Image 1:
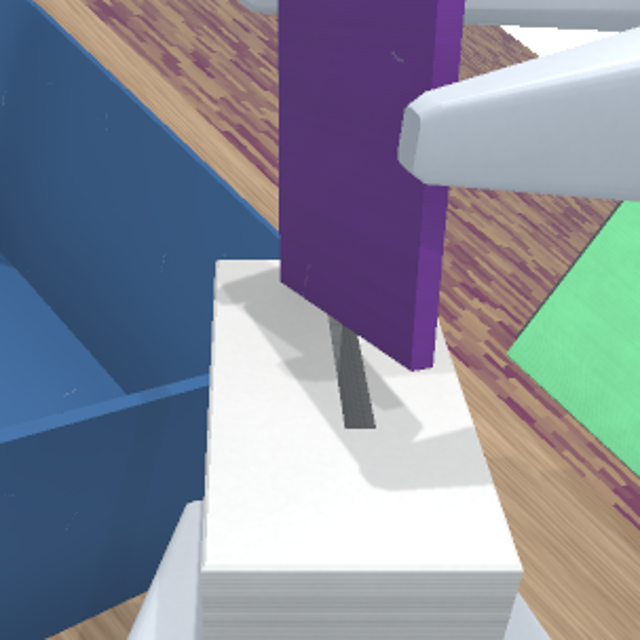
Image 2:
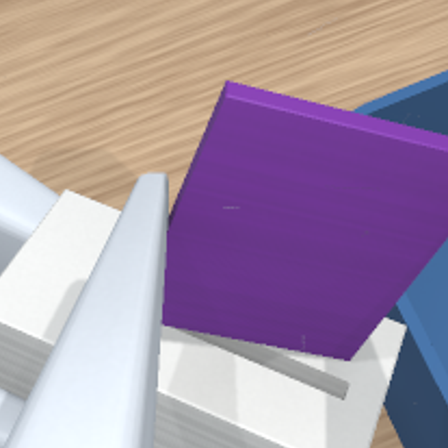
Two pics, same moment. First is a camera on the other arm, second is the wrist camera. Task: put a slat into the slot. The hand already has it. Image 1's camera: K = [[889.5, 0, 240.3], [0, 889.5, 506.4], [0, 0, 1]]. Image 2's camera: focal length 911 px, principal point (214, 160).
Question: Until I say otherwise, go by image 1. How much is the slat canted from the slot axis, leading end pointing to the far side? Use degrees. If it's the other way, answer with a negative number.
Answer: -9
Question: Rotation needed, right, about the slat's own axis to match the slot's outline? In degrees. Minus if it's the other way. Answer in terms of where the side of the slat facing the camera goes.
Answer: -21
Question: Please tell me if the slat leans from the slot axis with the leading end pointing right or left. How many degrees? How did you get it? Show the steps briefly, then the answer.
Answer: Leading end at (346, 320)
30 mm back along its center line: (356, 7)
If it were straight, that would be at (373, 15)
The difference has a component of 17.1 px left
At about 11.13 px/mm, that's 17.1 / 11.13 = 1.5 mm
Its back end leans asin(1.5 / 30) = 3° that way, so its leading end points right
=> Right, 3°
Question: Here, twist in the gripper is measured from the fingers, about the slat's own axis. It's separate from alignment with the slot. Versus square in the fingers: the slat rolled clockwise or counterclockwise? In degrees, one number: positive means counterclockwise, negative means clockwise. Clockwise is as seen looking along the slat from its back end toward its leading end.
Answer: -1
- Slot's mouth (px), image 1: (345, 343)
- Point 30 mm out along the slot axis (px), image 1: (371, 50)
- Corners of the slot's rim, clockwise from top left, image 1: (321, 277), (346, 277), (376, 428), (344, 428)
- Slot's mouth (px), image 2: (238, 345)
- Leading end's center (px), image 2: (242, 333)
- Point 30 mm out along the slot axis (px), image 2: (275, 202)
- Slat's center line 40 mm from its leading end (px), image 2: (358, 141)
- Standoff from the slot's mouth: 2.9 mm
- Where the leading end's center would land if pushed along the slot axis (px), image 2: (239, 345)
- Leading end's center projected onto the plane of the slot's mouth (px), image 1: (344, 342)
